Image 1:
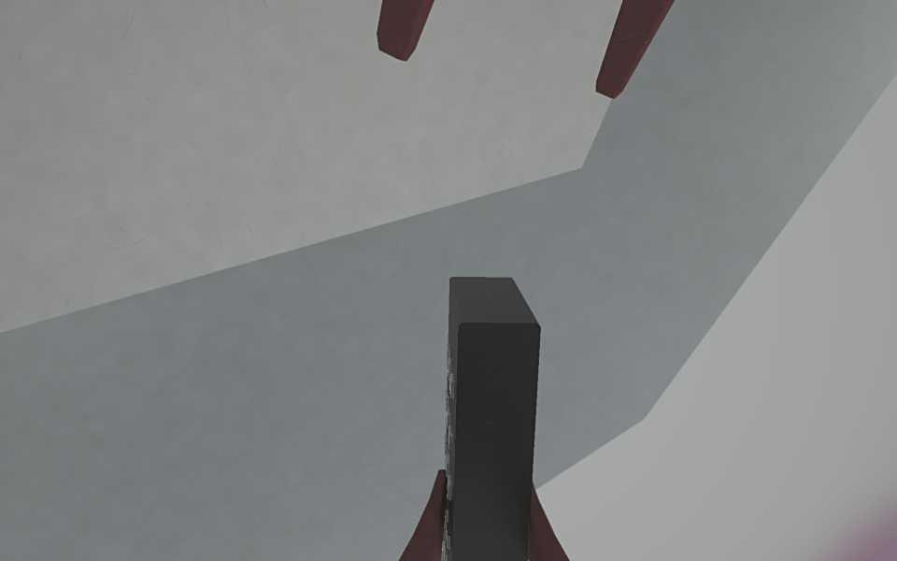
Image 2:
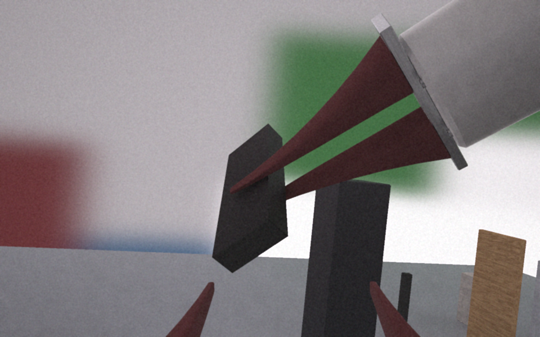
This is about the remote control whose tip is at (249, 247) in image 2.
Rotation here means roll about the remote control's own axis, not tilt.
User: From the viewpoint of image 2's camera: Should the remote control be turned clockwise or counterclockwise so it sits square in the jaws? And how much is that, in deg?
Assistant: clockwise, 4.9 degrees

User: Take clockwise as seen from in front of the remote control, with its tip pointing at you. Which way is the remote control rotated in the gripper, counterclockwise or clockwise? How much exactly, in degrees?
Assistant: counterclockwise, 4.9 degrees

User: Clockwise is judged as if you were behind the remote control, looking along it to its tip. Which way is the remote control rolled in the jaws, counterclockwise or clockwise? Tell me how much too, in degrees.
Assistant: clockwise, 4.9 degrees
